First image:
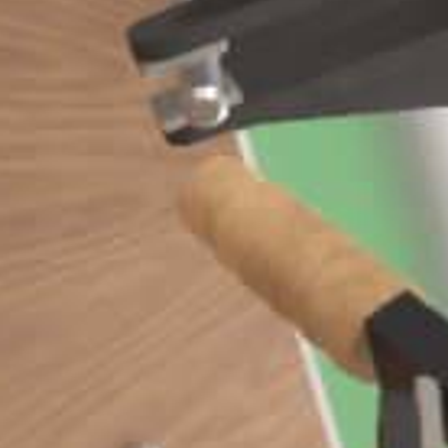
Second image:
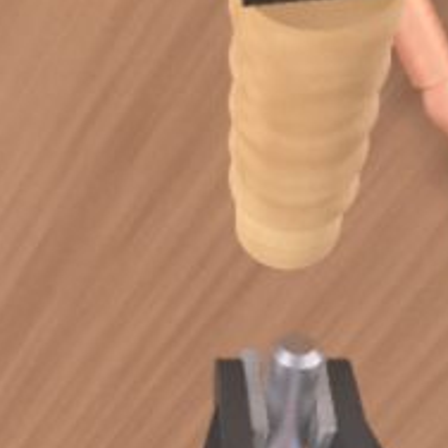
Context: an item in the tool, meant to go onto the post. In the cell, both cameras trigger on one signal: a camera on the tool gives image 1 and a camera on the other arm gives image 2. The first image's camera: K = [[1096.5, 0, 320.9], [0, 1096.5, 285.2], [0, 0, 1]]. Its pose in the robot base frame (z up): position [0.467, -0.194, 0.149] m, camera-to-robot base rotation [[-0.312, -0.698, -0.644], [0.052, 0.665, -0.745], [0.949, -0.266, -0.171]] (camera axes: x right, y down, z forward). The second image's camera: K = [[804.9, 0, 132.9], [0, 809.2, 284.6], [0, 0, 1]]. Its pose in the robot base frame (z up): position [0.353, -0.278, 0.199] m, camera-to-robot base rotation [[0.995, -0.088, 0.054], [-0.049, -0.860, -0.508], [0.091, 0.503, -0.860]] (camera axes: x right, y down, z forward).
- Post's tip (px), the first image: [205, 111]
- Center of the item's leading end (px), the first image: [214, 194]
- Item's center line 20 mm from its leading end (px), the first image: [294, 259]
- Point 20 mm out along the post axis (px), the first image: [214, 178]
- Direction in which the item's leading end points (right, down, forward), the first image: [-0.60, -0.49, 0.64]
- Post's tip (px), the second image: [297, 344]
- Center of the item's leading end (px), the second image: [287, 224]
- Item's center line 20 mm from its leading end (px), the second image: [299, 126]
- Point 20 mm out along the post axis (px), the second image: [317, 219]
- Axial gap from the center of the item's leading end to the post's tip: 18.7 mm
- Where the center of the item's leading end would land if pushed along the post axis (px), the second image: [271, 339]
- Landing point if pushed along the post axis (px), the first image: [205, 131]
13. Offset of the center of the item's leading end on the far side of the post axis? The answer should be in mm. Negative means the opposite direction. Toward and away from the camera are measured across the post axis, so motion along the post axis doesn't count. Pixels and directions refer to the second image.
0.1
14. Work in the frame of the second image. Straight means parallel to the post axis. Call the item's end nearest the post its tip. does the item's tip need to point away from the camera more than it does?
no
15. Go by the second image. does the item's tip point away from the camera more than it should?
yes
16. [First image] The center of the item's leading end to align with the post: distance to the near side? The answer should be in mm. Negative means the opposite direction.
3.6
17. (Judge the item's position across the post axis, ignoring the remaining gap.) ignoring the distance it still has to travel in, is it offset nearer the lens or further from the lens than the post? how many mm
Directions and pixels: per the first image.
further from the lens, 3.6 mm
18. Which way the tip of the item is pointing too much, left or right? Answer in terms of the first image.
It points too much to the left.
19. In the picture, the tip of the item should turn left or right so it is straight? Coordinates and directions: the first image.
right
